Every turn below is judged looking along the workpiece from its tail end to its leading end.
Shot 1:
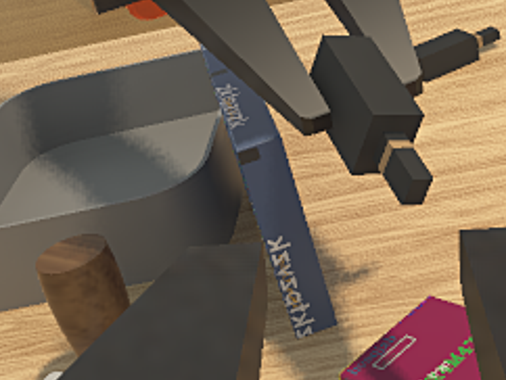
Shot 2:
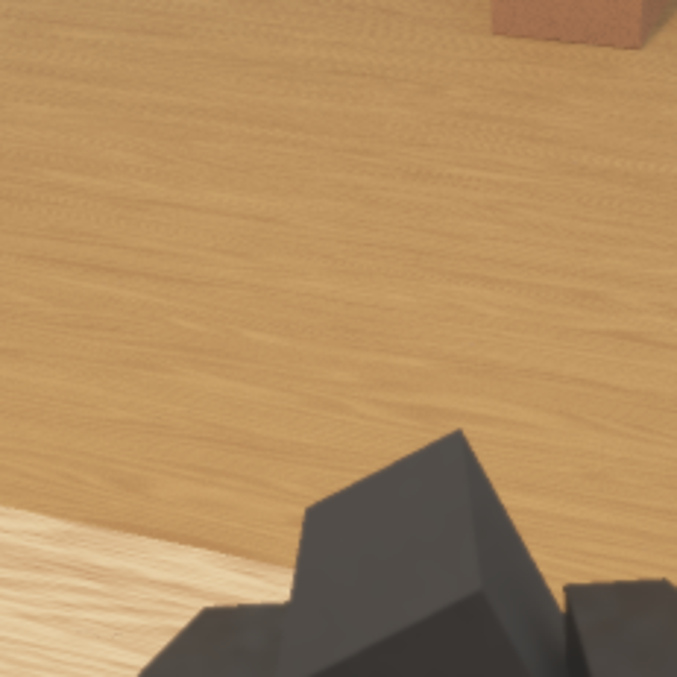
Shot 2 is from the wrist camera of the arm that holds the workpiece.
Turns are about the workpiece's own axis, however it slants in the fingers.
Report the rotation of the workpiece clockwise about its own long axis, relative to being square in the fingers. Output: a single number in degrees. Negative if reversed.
-25

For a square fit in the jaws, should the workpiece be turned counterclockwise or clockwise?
clockwise

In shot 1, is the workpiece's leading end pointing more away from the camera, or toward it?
toward
